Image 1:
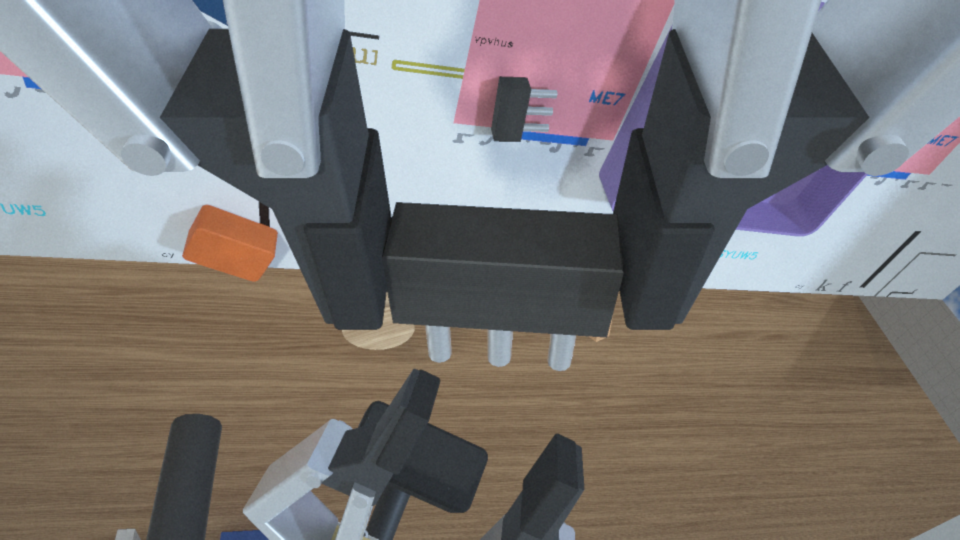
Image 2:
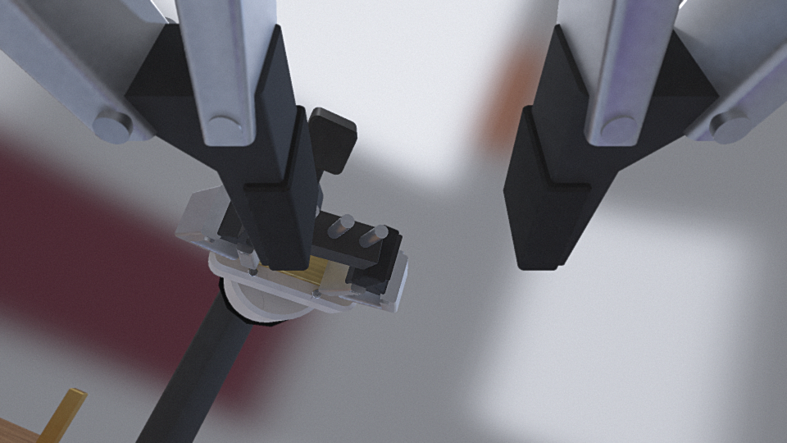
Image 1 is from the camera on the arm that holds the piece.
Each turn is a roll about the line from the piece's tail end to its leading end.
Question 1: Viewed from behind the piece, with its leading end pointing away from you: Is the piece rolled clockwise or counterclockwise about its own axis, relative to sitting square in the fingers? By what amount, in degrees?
clockwise, 5°
